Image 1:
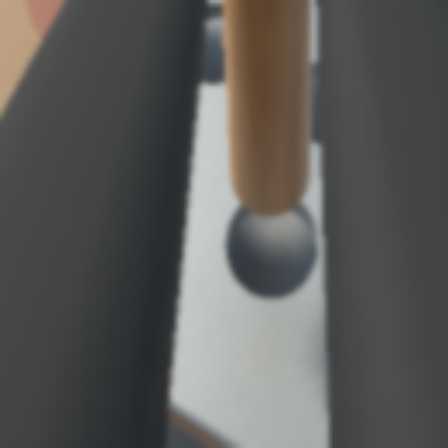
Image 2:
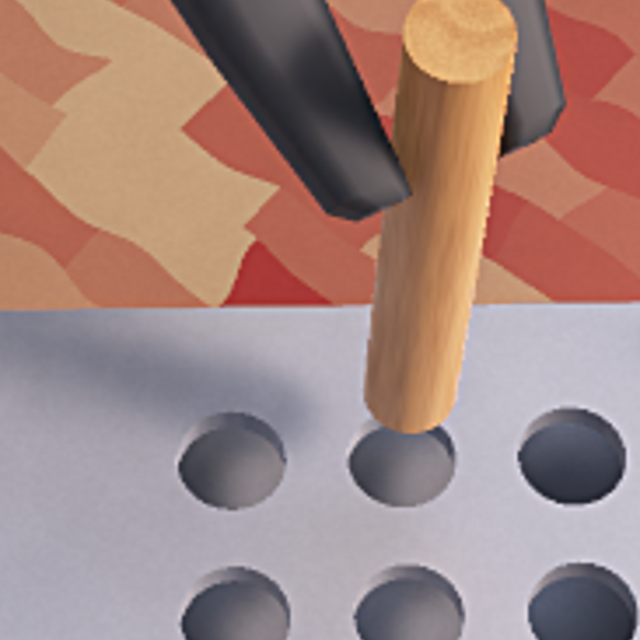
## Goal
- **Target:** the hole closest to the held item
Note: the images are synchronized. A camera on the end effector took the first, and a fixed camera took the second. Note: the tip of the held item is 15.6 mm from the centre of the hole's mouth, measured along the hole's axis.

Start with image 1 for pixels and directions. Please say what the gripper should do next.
It's lined up and straight, so guide it straight in.
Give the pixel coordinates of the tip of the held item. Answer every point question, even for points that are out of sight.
[270, 170]
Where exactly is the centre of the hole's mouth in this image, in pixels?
[271, 242]
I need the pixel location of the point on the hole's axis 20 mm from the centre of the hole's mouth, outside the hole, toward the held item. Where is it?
[269, 144]
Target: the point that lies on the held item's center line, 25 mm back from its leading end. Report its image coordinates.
[268, 34]
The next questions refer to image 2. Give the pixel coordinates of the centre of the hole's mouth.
[402, 458]
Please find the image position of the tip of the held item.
[409, 391]
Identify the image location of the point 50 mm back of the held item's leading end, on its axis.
[444, 144]
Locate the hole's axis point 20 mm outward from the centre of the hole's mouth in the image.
[414, 375]
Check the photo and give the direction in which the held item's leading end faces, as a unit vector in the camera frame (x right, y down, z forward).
[-0.01, 0.40, 0.92]
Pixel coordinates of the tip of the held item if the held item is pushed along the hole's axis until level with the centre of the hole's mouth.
[400, 455]
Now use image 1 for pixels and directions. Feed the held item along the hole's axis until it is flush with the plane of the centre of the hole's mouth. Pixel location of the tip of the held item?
[271, 246]
